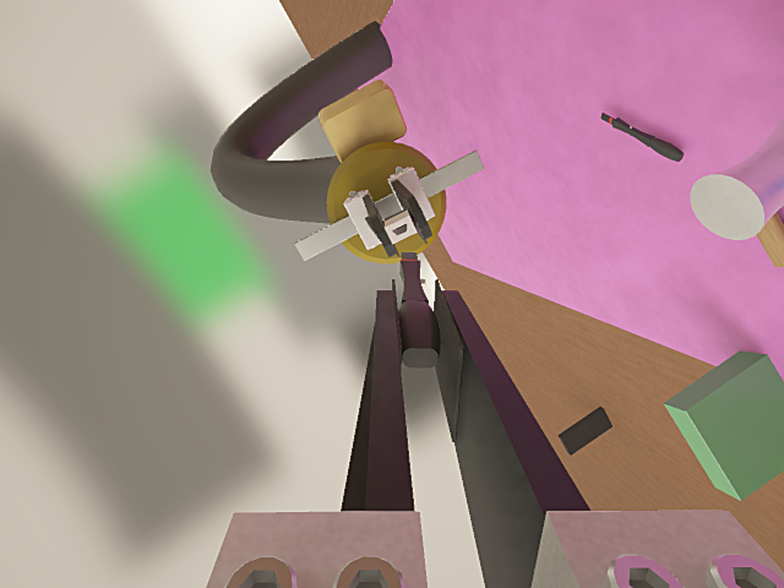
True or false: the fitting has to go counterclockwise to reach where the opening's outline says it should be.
True.

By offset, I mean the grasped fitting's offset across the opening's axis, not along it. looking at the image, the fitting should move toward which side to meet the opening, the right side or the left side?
the left side

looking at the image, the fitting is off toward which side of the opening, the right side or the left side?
the right side

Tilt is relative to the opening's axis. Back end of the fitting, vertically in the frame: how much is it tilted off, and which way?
2°, down

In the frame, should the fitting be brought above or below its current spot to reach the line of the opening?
Above

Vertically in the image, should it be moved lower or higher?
Higher
